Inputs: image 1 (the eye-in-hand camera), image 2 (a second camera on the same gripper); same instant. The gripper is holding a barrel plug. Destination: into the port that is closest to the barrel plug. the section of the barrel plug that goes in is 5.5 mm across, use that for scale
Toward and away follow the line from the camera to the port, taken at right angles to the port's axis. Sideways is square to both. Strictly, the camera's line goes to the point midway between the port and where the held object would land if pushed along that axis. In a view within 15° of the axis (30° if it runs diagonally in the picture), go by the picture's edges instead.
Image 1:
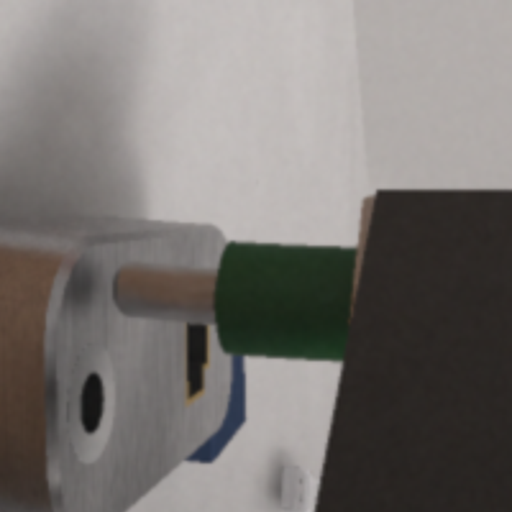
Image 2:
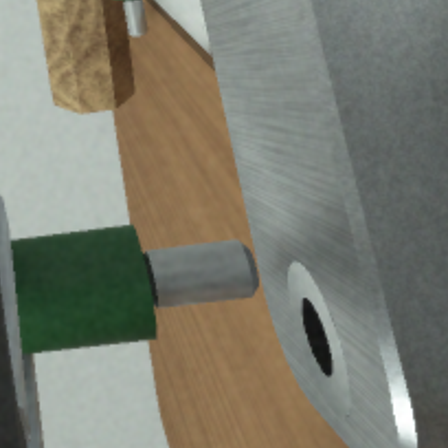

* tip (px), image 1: (119, 287)
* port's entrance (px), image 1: (92, 403)
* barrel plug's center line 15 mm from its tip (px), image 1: (272, 300)
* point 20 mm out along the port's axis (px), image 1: (303, 425)
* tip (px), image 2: (251, 266)
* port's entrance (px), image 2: (316, 336)
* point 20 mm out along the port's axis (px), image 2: (85, 362)
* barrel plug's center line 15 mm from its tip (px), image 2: (105, 284)
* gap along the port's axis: 2 mm
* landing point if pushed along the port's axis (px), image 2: (267, 265)
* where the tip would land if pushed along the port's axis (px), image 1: (104, 285)
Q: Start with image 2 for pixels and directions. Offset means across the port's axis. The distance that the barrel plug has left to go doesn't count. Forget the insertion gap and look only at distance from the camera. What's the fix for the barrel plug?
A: Move it toward the camera.
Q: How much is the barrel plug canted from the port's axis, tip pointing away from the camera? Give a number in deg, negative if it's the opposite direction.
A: 0
